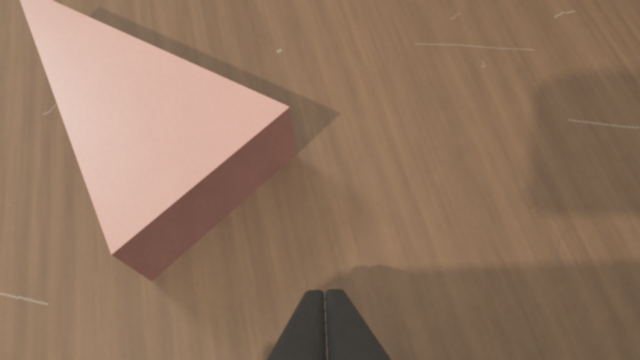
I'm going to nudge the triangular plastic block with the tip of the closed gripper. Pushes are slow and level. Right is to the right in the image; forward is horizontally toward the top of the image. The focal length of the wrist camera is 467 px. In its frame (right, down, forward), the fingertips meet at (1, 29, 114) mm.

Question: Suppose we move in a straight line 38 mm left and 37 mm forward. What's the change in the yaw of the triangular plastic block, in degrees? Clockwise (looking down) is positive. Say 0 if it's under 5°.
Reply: 0

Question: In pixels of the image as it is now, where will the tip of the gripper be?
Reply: (186, 164)

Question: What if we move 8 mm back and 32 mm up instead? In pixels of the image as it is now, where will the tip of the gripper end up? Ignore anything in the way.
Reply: (323, 309)

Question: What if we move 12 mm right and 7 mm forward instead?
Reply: (373, 267)

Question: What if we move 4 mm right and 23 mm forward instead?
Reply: (337, 209)
